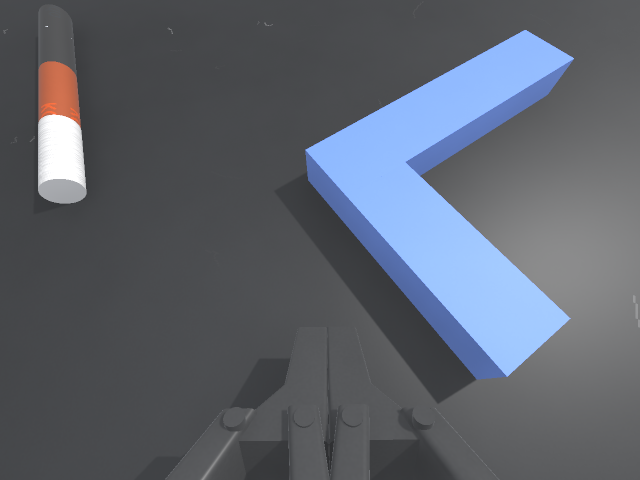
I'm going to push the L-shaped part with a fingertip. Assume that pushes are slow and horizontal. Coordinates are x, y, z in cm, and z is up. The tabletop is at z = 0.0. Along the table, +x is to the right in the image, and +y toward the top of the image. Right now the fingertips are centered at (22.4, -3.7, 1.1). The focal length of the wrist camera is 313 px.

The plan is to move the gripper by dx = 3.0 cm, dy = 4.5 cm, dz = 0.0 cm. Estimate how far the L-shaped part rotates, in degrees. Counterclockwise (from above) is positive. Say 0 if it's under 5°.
0
